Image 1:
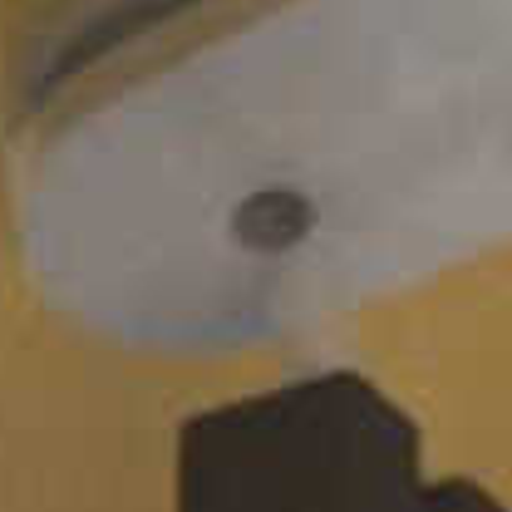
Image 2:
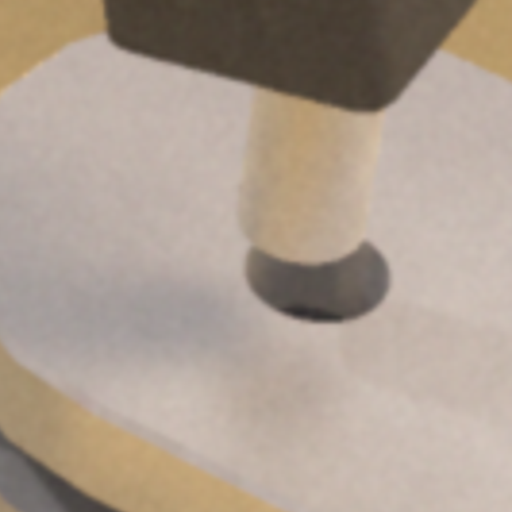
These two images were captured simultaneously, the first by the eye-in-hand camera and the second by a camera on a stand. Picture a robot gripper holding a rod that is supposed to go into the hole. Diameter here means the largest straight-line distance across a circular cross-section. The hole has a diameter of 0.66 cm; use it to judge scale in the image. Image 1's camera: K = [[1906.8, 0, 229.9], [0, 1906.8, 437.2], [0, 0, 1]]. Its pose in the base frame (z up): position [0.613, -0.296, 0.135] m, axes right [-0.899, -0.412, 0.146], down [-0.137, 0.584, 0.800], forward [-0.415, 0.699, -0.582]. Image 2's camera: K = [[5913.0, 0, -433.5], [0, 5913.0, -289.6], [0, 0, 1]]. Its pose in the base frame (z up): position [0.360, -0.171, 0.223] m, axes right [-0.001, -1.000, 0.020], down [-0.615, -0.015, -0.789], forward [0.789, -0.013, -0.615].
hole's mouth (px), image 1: (272, 221)
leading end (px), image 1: (304, 296)
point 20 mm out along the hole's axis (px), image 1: (319, 439)
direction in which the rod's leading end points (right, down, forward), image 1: [-0.12, -0.78, 0.61]
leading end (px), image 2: (300, 220)
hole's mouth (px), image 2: (317, 272)
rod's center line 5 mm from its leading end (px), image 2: (314, 133)
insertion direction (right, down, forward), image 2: [-0.02, 0.79, 0.61]
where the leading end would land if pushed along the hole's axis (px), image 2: (289, 309)
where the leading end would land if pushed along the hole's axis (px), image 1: (292, 241)
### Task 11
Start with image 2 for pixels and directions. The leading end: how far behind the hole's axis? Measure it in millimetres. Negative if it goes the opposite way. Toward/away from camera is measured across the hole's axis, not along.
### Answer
-2.7
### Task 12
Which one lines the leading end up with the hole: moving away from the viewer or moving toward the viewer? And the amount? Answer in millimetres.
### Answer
away, 2.7 mm
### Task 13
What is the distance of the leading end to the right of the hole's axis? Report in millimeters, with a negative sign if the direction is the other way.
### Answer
-1.0
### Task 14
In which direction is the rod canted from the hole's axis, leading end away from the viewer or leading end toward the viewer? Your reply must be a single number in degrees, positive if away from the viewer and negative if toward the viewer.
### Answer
-2
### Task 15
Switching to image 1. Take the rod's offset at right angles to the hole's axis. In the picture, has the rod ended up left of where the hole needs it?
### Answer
No
